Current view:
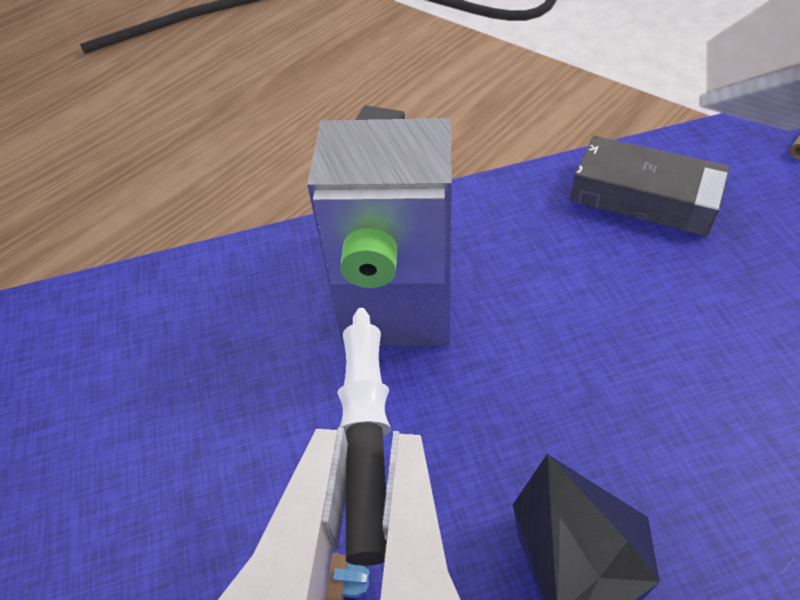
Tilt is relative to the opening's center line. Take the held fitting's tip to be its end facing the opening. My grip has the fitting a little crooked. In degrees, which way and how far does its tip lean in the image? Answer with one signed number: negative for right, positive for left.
6°
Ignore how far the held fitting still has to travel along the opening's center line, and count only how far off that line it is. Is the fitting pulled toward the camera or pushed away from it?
pulled
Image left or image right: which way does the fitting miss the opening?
Image left
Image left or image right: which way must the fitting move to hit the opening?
Image right
